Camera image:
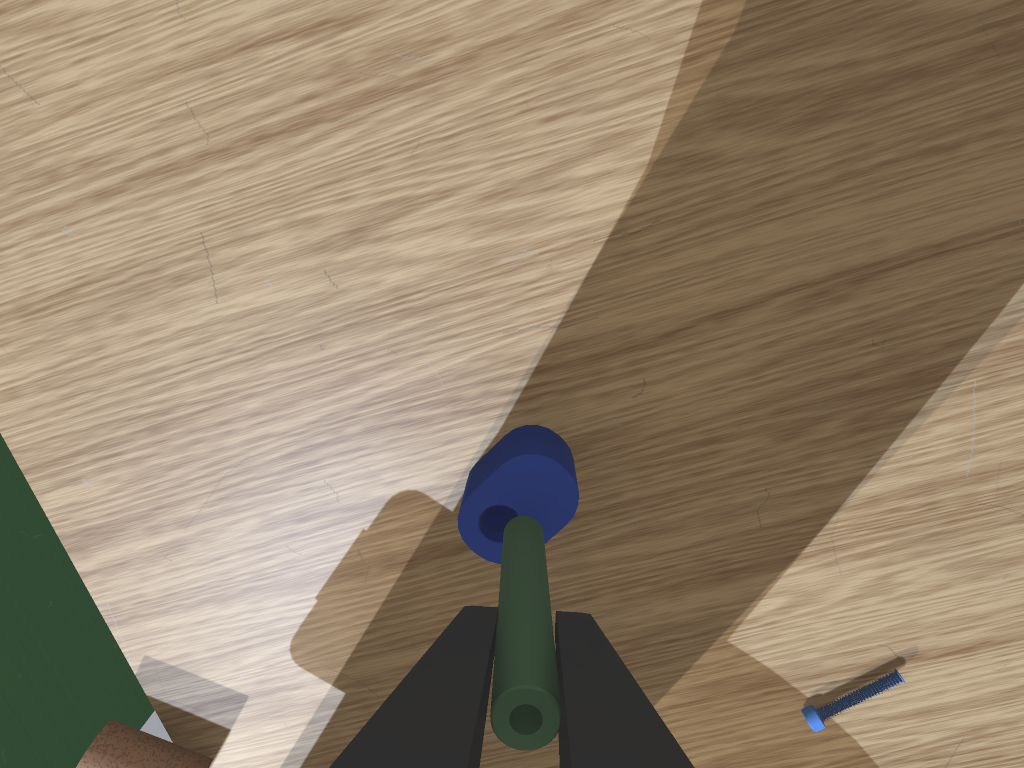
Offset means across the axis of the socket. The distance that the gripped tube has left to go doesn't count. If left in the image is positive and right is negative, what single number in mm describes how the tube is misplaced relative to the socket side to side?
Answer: -7 mm
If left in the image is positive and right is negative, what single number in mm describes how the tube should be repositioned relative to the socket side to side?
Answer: +7 mm
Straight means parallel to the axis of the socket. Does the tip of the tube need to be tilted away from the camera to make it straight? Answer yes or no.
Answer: no
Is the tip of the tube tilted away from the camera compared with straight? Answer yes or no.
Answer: yes
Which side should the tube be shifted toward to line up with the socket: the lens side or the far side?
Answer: the far side
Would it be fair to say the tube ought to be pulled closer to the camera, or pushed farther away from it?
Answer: pushed
